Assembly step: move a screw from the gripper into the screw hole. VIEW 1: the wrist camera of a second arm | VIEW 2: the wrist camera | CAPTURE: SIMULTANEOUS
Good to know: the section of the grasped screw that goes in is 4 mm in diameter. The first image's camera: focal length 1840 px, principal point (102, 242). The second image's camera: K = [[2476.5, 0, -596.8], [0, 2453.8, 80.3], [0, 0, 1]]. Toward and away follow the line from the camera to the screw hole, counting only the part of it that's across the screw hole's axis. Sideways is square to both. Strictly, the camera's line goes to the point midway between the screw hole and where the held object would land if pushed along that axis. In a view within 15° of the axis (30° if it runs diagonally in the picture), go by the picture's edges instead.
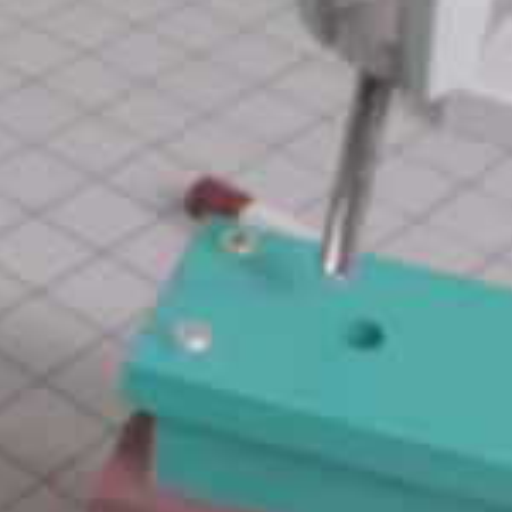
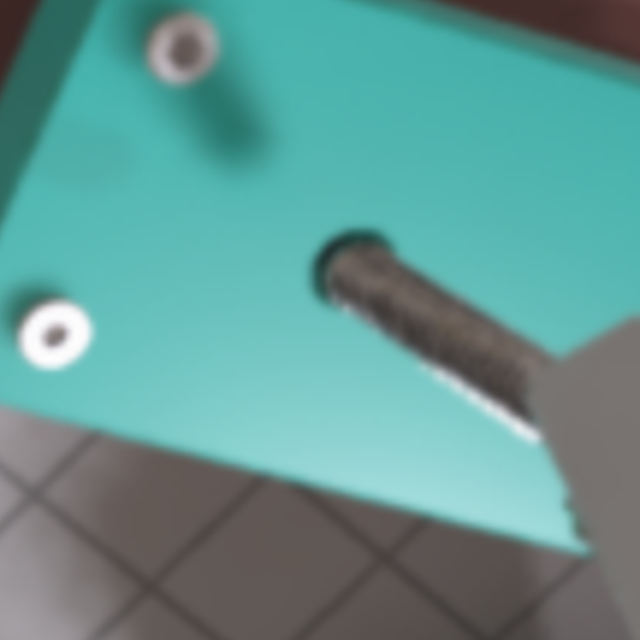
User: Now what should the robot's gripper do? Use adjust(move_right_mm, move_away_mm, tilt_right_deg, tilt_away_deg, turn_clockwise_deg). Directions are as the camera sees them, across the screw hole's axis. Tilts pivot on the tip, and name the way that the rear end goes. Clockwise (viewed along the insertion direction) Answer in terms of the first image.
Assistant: adjust(3.7, -2.1, -3, -4, 0)
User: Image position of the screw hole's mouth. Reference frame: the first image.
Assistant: (360, 334)
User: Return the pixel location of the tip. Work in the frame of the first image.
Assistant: (333, 269)
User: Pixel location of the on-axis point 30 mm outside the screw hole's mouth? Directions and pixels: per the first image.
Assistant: (402, 85)
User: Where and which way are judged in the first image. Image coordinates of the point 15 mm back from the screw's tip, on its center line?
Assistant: (362, 142)
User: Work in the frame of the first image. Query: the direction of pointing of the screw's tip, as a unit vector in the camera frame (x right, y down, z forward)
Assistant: [-0.12, 0.84, 0.53]
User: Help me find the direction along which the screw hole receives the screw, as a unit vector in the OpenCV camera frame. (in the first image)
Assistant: [-0.05, 0.81, 0.58]
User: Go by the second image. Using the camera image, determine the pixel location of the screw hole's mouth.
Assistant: (353, 269)
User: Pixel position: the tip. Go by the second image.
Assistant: (357, 274)
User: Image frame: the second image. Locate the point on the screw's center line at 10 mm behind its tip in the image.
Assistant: (466, 345)
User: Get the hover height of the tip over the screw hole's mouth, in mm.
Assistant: 6.2 mm
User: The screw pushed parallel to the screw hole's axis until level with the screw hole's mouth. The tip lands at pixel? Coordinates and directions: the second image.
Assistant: (305, 228)
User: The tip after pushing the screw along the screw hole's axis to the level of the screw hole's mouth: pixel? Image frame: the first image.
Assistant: (326, 316)
